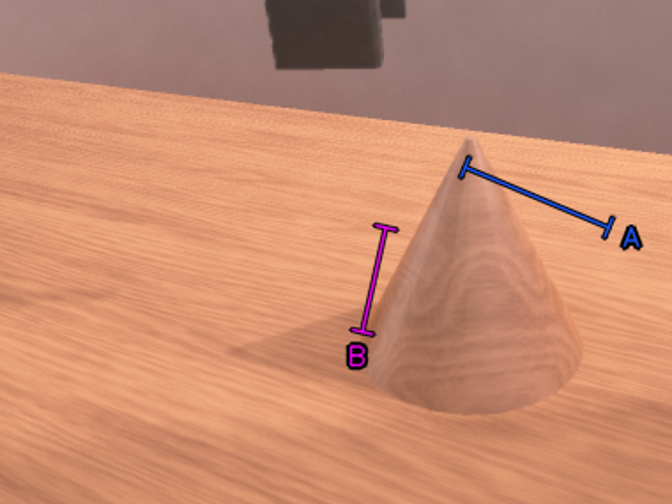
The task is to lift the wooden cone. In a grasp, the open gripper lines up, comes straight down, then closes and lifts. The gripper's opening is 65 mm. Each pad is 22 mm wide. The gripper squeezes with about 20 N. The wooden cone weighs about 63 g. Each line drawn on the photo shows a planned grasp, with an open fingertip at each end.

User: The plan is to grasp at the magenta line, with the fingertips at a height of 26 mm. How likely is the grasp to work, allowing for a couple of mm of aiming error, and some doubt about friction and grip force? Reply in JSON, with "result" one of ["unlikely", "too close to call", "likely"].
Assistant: {"result": "unlikely"}
